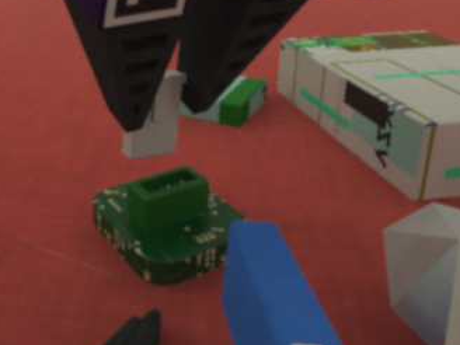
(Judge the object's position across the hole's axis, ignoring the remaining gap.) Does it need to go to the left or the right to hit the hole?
right
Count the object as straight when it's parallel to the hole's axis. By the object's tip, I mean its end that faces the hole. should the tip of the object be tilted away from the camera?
yes
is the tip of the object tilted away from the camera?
no
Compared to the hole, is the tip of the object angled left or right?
Left.
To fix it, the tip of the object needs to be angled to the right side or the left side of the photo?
It needs to be angled to the right side.
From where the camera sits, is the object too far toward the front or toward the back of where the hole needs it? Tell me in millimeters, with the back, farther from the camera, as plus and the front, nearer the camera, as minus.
+4.9 mm
